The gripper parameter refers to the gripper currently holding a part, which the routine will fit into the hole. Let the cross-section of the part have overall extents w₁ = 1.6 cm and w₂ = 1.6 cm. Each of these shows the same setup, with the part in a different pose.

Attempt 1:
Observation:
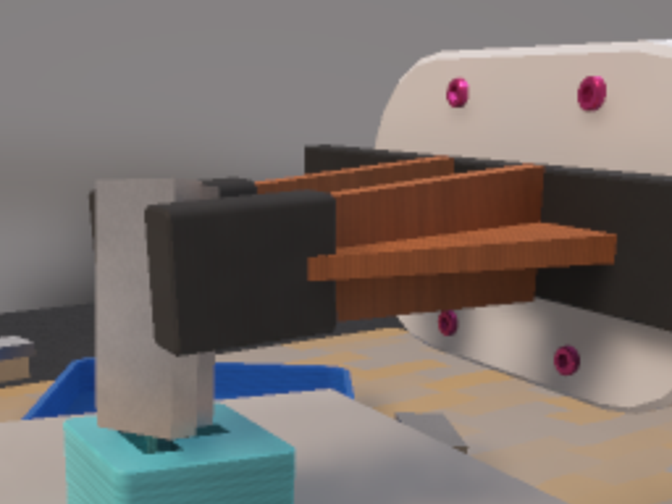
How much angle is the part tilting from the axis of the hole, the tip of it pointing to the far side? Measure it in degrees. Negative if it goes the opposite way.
-8

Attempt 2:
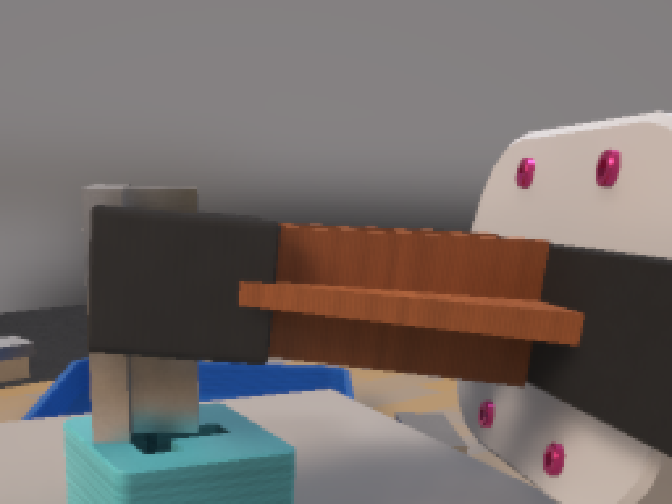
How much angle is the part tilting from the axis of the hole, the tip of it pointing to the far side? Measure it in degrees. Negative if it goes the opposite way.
-2

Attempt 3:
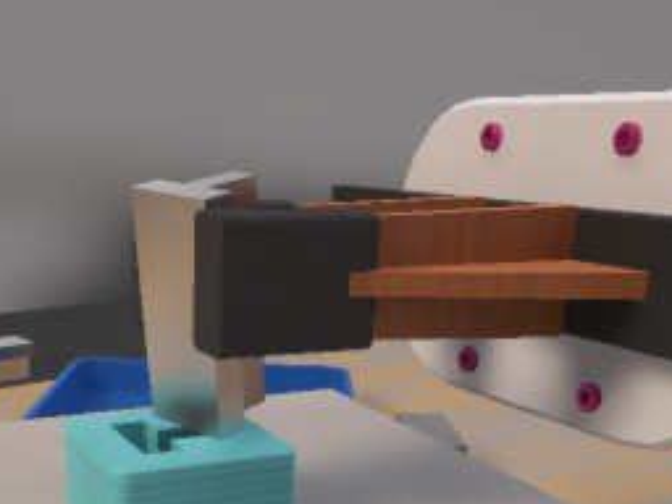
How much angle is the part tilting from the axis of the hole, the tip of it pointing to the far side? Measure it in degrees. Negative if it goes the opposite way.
7
